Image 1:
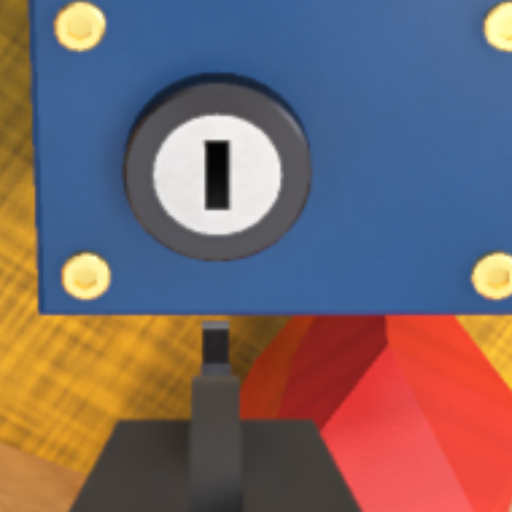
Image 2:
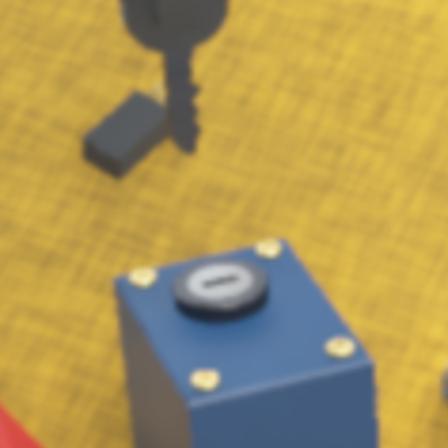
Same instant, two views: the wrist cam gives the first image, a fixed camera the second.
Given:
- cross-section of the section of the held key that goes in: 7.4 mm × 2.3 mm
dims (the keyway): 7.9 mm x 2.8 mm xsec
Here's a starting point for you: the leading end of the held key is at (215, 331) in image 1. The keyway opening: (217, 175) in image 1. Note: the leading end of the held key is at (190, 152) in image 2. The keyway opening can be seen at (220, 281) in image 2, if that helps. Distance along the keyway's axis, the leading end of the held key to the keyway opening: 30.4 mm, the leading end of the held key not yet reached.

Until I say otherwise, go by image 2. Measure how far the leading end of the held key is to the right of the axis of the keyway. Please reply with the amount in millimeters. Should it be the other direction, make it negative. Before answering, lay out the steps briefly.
Tip at (190, 152), keyway at (220, 281)
Gap along the axis ≈ 30.4 mm
Pushed straight in, it lands at (204, 284)
Its miss has a component of 16.1 px to the left
Scale that way ≈ 4.82 px/mm
Offset = 16.1 / 4.82 = 3.3 mm
=> -3.3
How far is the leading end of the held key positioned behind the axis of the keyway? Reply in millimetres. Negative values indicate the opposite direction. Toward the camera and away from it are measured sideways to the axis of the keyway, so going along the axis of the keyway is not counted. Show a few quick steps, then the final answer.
Image 2: tip at (190, 152), keyway at (220, 281)
Image 1: tip at (215, 331), keyway at (217, 175)
Let g be the gap along the axis, d the offset away from image 2's camera, and s the offset to the right in image 2
s ≈ -3.3 mm
In image 2 it looks 26.2 mm out along the axis: 0.87 g + 0.49 d = 26.2
In image 1 it looks -0.2 mm across the axis (right is positive): -0.97 d + 0.25 s = -0.2
Solving: g = 30.5 mm, d = -0.6 mm
=> -0.6
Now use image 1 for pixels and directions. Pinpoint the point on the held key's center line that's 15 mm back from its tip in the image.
(215, 414)
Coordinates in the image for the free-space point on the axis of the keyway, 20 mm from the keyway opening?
(217, 250)
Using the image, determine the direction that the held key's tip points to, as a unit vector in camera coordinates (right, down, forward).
[0.00, -0.28, 0.96]
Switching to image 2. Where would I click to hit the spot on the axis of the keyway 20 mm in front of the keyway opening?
(211, 195)
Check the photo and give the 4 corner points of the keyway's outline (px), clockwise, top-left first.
(200, 282), (236, 274), (240, 280), (204, 288)
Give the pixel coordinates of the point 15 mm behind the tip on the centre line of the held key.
(183, 83)
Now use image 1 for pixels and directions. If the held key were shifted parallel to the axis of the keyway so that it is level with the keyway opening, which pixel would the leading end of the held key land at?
(215, 205)
